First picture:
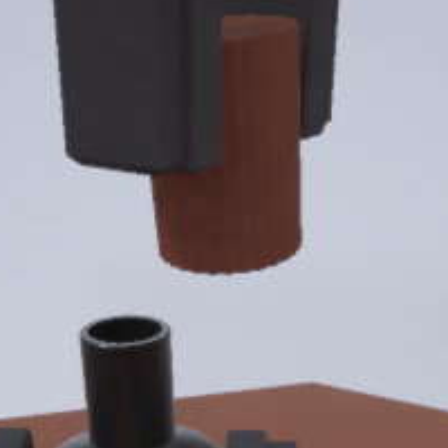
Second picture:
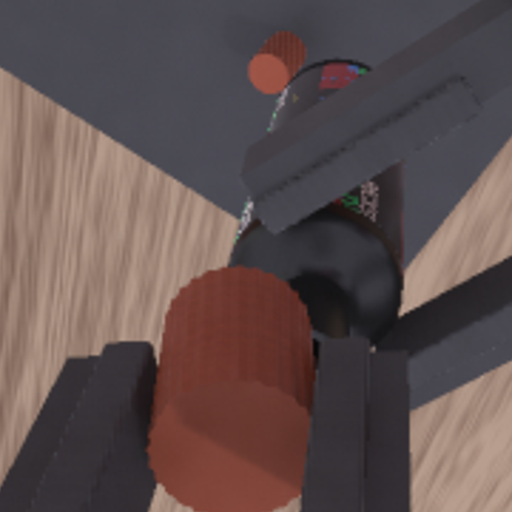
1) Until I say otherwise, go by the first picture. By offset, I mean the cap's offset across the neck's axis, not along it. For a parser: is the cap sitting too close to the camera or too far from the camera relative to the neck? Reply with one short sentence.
It is too close to the camera.
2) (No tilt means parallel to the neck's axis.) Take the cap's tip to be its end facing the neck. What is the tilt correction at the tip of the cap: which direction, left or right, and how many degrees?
Left, 4°
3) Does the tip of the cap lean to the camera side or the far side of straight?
It leans to the far side, by 6°.
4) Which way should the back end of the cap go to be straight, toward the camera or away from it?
Away from the camera, by 6°.
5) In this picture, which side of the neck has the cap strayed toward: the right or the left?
It has strayed toward the right.
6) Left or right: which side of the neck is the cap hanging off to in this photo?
right
